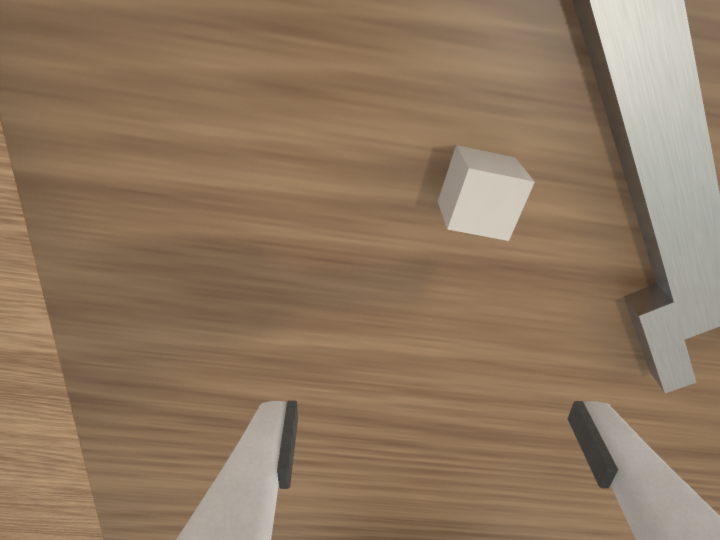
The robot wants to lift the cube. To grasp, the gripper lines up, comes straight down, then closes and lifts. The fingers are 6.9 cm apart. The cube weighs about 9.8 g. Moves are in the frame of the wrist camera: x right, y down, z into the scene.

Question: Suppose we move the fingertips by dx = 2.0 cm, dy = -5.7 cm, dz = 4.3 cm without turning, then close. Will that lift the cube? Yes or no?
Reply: Yes

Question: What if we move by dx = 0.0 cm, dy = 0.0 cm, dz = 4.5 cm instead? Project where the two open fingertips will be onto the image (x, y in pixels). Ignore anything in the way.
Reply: (314, 371) and (513, 371)
